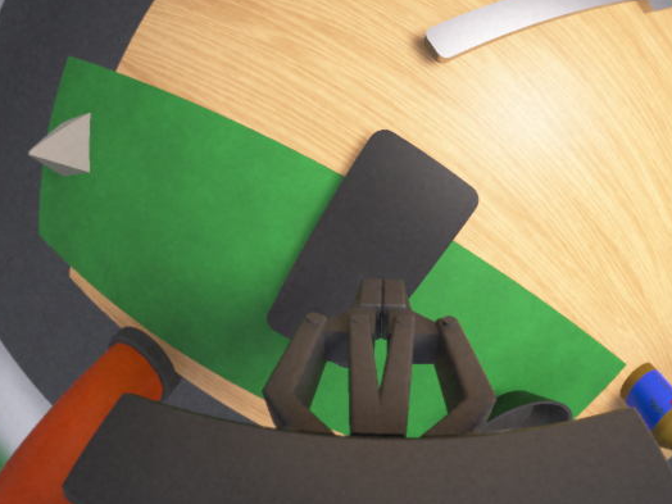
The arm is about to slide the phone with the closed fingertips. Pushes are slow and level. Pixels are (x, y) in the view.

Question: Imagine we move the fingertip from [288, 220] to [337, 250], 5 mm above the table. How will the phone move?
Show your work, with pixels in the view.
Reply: In the view, it goes mostly right.
The center of mass is at [362, 263].
The push's line passes through the center of mass.
Pushing right, through the center of mass, slides it with almost no turn.
Answer: It slides along with almost no turn.
